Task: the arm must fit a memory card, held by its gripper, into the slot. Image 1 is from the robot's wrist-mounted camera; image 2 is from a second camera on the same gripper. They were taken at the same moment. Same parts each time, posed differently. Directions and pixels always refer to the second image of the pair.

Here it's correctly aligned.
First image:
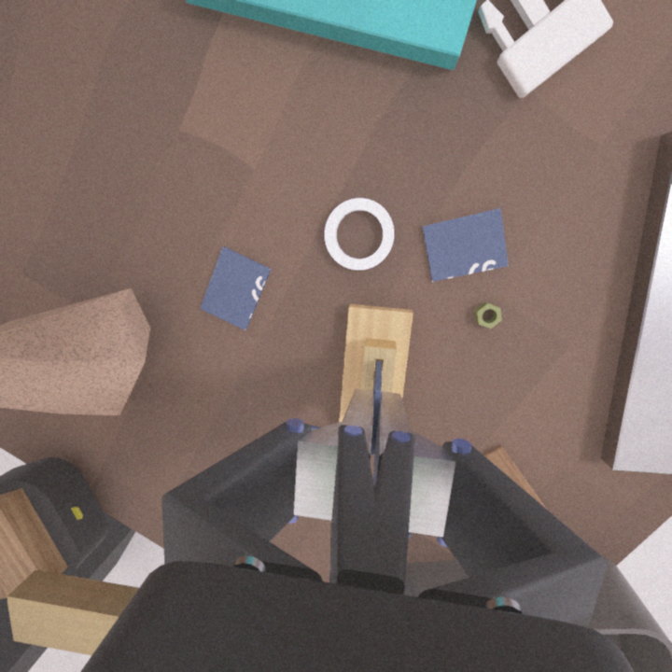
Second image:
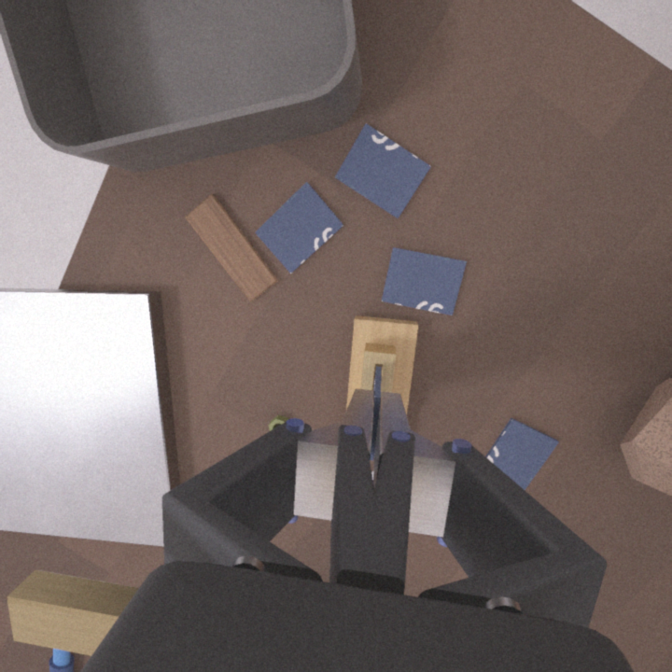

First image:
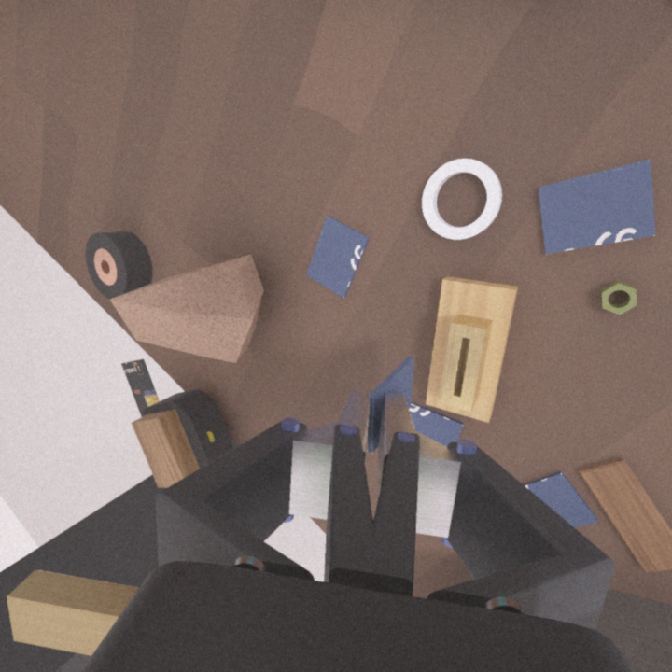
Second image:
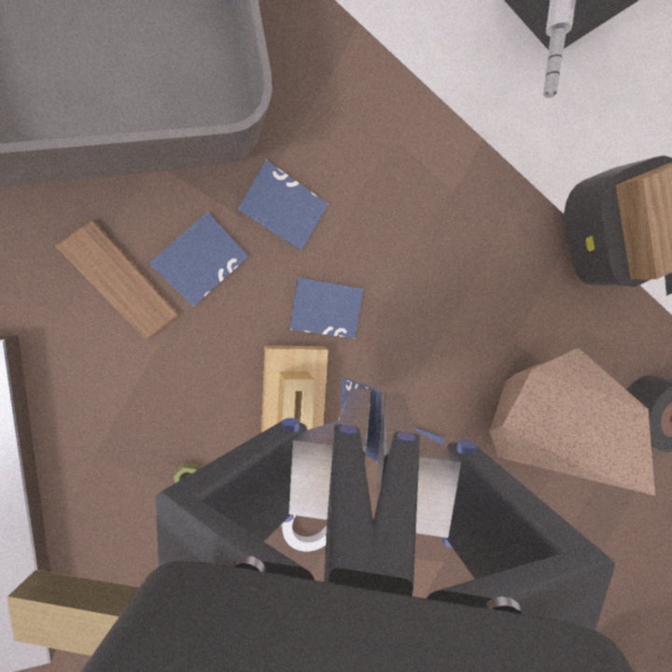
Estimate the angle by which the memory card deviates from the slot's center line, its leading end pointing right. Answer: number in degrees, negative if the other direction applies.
-5
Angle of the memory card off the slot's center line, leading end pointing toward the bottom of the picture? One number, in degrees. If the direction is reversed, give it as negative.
7
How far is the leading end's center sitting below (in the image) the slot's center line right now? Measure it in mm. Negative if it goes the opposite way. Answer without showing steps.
-6.6
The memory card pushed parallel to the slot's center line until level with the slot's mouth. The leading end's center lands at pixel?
(337, 400)
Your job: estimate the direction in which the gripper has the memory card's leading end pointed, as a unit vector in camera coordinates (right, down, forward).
[-0.36, -0.04, 0.93]
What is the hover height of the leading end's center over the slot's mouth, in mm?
8.0 mm

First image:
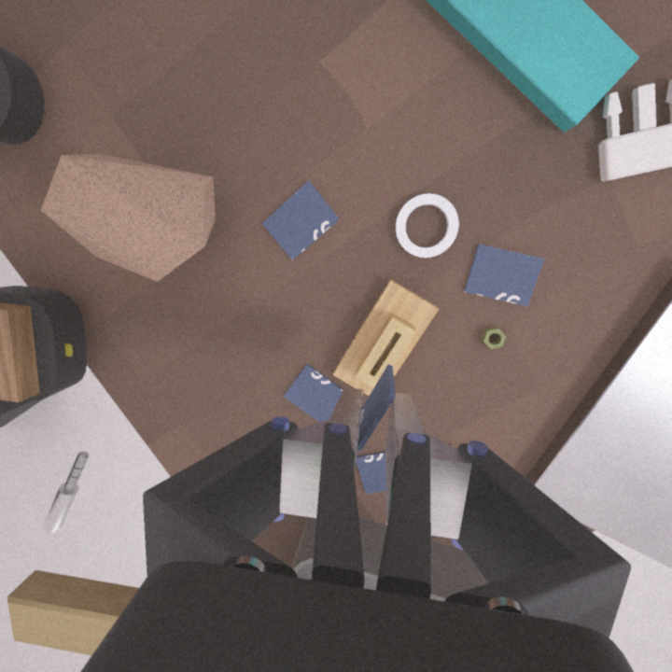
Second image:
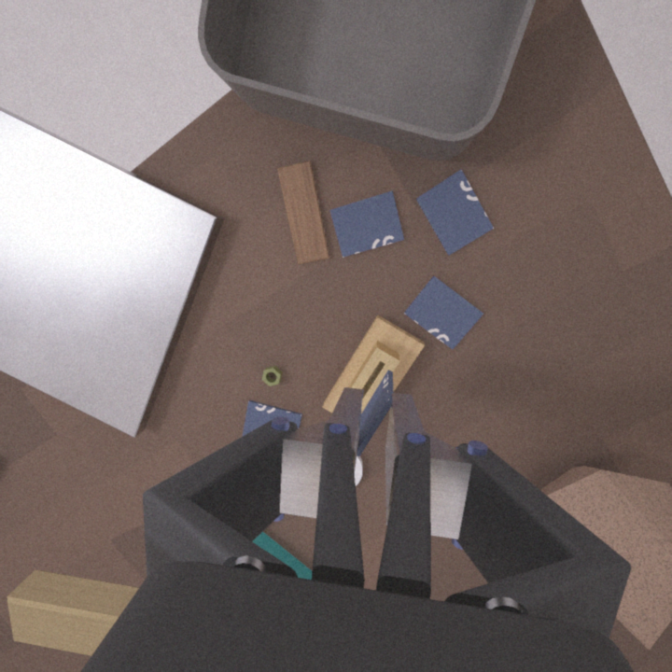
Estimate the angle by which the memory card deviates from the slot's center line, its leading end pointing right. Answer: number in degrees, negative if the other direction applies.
0
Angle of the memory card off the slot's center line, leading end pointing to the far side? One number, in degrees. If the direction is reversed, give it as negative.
0
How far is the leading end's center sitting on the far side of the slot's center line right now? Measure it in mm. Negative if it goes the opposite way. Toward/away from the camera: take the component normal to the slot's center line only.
-6.4
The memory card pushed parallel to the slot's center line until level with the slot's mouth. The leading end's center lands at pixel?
(377, 371)
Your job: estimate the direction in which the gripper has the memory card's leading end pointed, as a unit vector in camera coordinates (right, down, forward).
[0.13, -0.23, 0.96]
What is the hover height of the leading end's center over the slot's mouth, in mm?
29.0 mm
